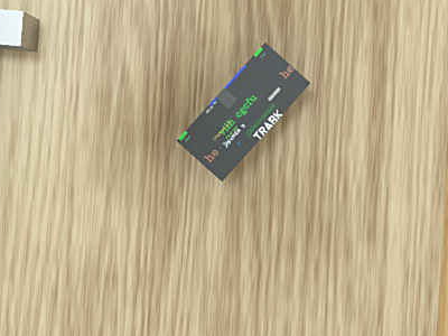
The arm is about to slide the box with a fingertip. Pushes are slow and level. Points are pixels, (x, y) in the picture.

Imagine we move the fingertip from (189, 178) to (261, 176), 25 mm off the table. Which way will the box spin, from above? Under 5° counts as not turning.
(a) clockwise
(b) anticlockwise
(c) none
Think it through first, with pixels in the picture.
In the picture, it goes mostly right.
The center of mass is at (243, 112).
The push's line passes below the center of mass.
Pushing right, below the center of mass, turns it counterclockwise.
Answer: b
